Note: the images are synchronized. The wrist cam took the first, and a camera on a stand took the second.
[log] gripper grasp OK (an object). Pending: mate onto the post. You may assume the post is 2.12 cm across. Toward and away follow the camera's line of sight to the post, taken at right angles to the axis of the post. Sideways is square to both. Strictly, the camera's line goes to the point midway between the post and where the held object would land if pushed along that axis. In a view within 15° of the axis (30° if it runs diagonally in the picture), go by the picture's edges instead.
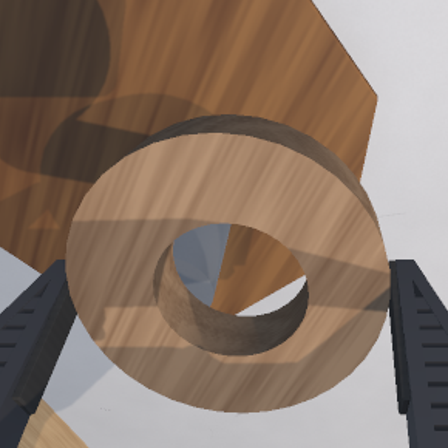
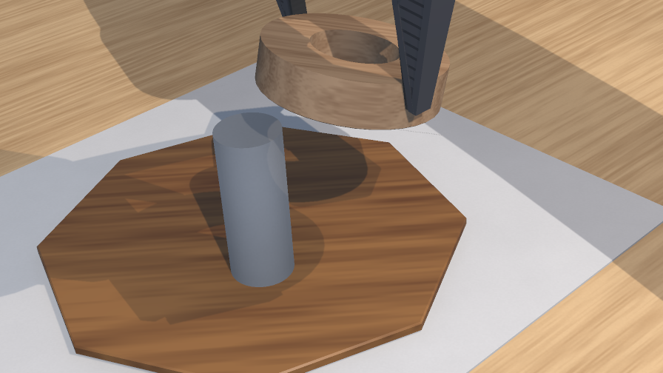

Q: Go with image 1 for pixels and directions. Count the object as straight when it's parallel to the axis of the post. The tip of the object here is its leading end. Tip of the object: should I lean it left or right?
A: Left.
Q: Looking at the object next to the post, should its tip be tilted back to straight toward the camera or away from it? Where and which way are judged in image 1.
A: Its tip should be tilted back toward the camera.
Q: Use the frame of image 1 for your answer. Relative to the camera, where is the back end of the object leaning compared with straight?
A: Toward the camera
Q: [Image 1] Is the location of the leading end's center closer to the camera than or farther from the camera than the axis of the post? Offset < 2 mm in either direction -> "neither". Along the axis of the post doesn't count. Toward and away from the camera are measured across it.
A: closer
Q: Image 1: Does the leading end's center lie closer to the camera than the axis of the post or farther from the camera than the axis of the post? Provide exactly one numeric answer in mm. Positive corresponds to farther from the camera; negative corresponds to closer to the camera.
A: -29.2
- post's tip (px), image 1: (170, 289)
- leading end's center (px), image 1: (242, 259)
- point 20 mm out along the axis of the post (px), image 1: (149, 352)
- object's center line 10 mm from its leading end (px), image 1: (234, 284)
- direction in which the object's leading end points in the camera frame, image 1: [-0.02, -0.50, 0.87]
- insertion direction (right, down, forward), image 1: [-0.01, -0.68, 0.73]
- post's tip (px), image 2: (247, 129)
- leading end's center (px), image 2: (348, 89)
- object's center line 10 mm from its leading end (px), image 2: (353, 57)
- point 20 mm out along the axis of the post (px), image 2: (240, 71)
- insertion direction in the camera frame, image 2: [0.05, 0.83, 0.56]
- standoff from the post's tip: 15.6 mm
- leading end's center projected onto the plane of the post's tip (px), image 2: (350, 135)
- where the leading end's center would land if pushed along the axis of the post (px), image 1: (251, 212)
